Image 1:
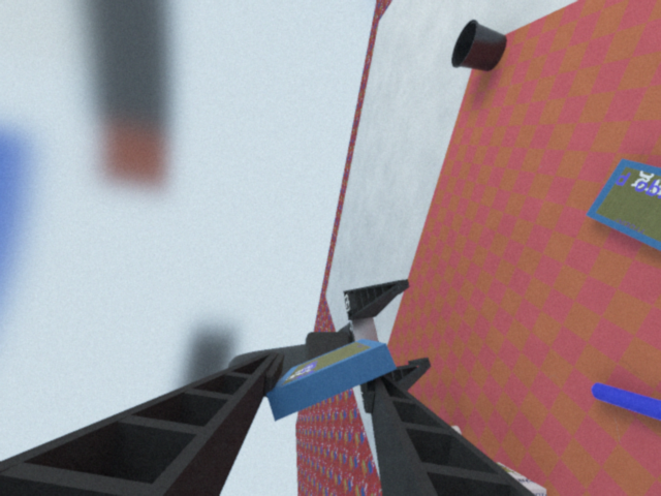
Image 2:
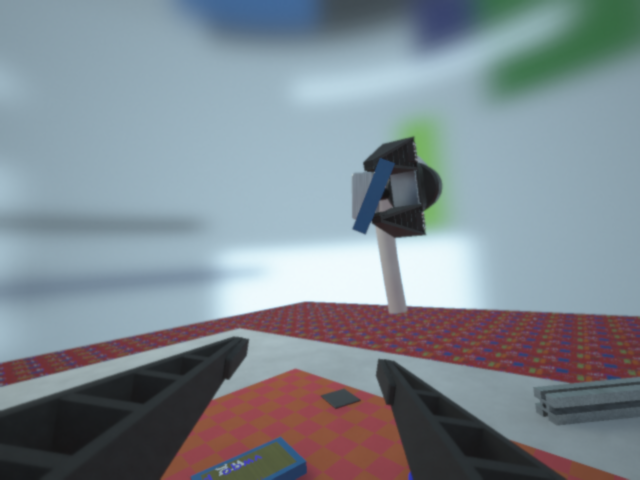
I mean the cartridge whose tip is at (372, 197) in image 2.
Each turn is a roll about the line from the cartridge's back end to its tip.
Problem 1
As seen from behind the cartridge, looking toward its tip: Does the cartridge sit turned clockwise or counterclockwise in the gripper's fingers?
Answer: counterclockwise
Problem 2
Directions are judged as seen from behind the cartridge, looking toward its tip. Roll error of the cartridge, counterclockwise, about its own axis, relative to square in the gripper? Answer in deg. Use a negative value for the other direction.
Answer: 30
